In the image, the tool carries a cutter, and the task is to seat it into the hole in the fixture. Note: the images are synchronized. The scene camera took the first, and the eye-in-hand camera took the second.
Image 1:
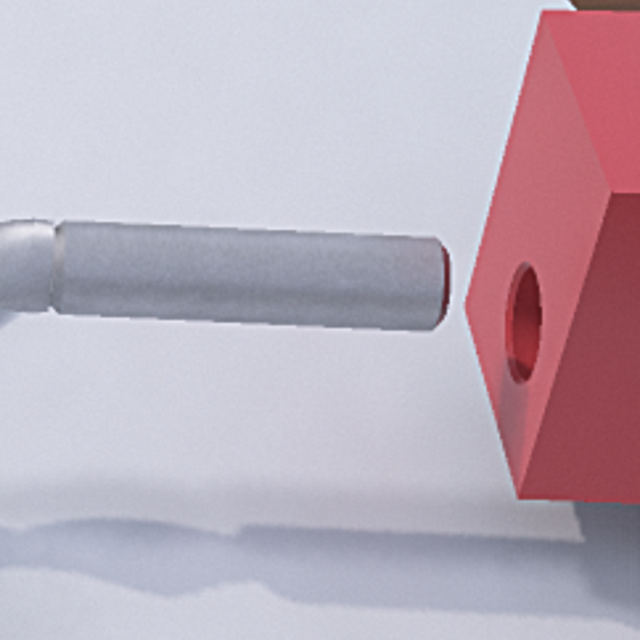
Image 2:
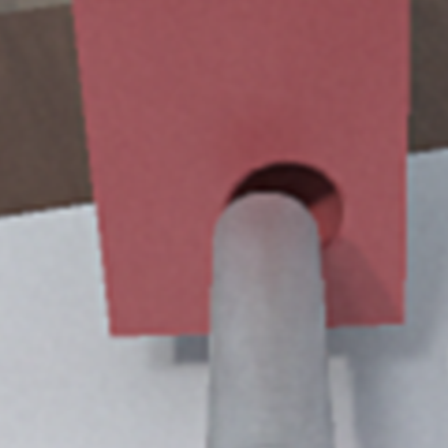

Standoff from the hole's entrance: 10 mm
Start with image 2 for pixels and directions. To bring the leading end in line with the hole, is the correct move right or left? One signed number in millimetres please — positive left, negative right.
-2
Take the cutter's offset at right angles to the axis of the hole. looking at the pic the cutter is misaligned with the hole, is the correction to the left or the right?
to the right
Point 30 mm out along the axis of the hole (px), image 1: (274, 315)
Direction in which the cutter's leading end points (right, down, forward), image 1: [1.00, 0.05, -0.04]
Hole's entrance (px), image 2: (285, 216)
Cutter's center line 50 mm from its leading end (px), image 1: (29, 265)
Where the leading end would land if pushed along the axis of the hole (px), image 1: (525, 287)
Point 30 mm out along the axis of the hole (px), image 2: (297, 363)
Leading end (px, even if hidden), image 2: (265, 234)
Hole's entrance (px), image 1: (522, 323)
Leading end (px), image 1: (441, 285)
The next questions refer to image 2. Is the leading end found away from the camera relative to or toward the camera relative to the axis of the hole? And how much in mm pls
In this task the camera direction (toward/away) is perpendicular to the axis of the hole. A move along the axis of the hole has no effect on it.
Toward, 4 mm
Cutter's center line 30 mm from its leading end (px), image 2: (269, 394)
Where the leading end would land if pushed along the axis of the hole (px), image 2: (263, 191)
